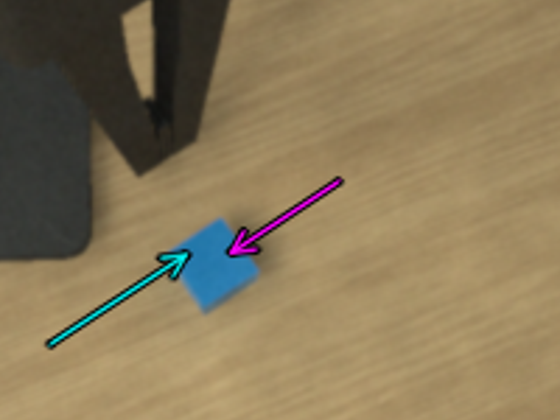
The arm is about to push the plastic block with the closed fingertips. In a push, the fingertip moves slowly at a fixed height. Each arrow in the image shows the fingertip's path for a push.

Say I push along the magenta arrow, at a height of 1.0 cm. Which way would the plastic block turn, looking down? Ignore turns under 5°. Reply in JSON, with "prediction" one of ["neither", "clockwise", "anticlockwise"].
{"prediction": "neither"}
